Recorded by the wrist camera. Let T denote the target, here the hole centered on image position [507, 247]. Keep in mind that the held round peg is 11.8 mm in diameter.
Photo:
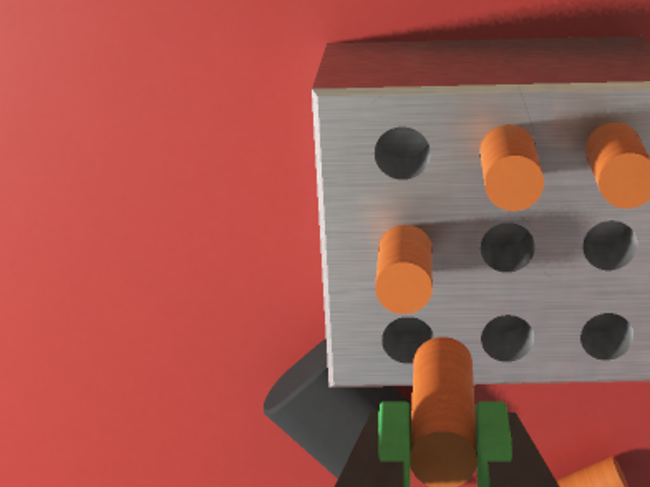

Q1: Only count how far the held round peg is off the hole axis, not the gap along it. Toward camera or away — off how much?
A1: 10.4 mm away from the camera.
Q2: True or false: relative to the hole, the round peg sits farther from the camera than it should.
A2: True
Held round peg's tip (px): (443, 363)
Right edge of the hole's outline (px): (534, 245)
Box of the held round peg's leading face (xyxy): [413, 337, 472, 388]
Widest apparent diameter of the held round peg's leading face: 59 px
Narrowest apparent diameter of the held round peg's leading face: 51 px
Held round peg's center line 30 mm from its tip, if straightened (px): (445, 448)
